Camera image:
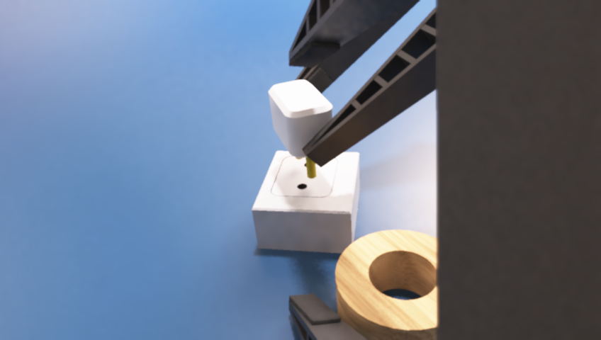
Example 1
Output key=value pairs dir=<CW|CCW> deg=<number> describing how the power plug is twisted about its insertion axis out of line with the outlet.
dir=CCW deg=27.8
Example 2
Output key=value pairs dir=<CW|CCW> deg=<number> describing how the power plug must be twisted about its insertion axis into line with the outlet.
dir=CW deg=27.8
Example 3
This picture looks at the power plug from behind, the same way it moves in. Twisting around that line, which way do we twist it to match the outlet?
Clockwise.
